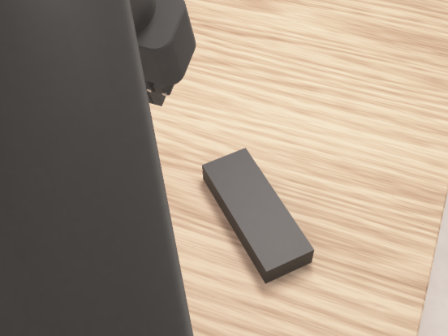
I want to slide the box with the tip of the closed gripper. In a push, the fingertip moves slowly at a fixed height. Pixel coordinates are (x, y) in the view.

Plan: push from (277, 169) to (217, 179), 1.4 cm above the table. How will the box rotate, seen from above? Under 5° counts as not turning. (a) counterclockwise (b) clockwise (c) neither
a
